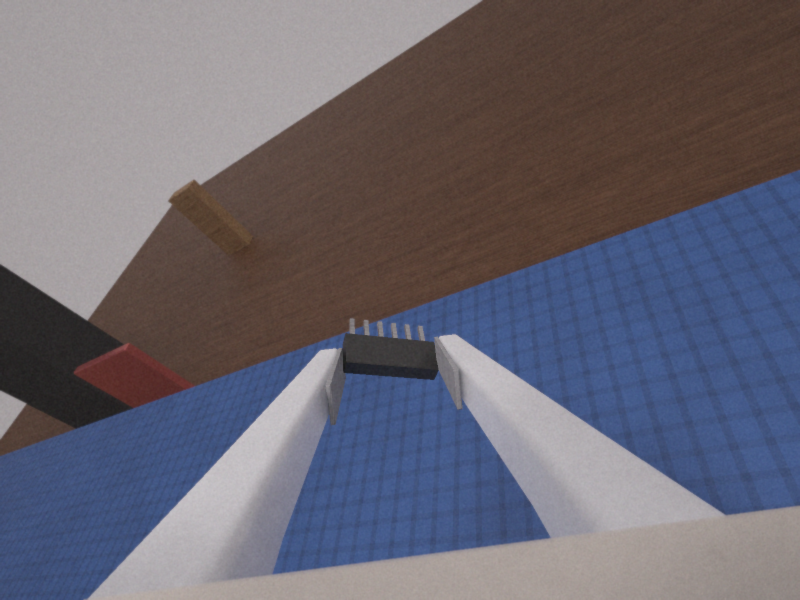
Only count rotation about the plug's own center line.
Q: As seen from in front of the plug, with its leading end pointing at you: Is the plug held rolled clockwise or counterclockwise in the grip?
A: counterclockwise
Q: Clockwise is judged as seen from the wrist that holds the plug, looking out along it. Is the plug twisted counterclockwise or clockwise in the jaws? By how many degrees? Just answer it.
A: clockwise, 18.0 deg
